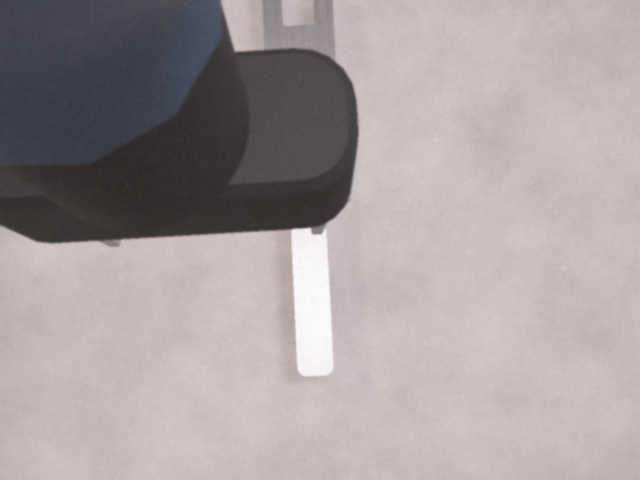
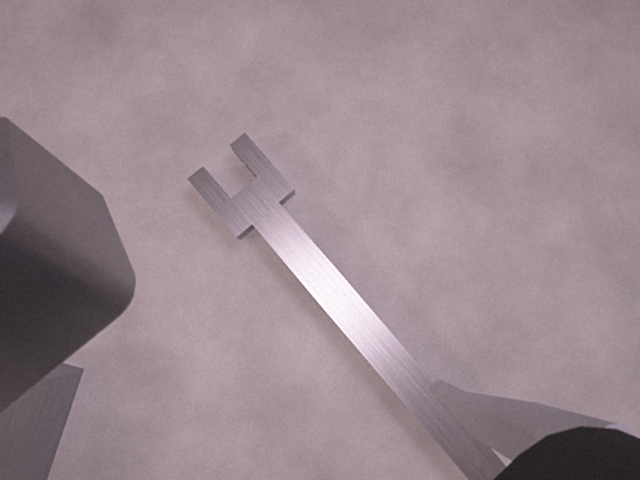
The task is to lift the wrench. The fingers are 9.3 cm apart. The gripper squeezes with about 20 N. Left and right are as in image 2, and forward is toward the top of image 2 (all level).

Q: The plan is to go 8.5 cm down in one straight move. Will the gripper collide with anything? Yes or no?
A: Yes
